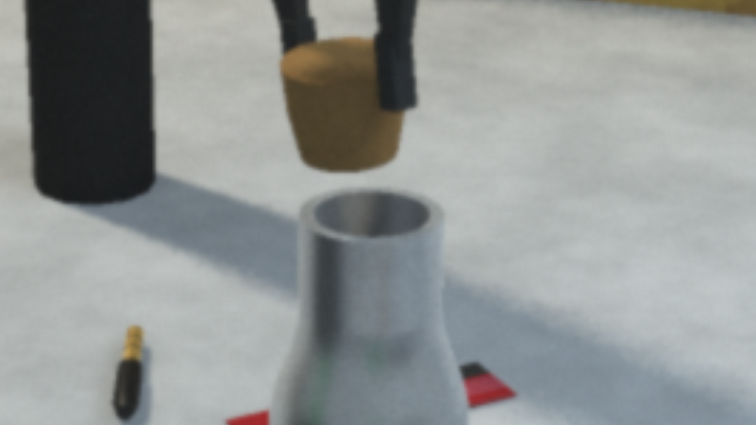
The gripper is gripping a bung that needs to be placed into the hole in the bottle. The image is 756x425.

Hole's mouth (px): (371, 213)
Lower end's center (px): (349, 152)
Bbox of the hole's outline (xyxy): [312, 191, 430, 237]
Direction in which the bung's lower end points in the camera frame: [0.05, 0.90, 0.43]
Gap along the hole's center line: 18.7 mm
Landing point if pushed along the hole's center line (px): (348, 221)

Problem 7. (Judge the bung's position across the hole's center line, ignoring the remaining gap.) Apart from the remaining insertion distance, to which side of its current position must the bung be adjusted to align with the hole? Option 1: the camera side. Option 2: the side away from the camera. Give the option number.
2

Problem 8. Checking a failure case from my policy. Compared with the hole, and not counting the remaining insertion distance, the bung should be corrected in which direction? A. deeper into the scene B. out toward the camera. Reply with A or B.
A

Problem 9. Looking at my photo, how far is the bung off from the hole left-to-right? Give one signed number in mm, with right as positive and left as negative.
-5.9 mm

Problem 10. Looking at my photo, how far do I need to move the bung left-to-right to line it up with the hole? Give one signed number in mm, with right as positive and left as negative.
+5.9 mm
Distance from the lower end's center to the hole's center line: 7.7 mm
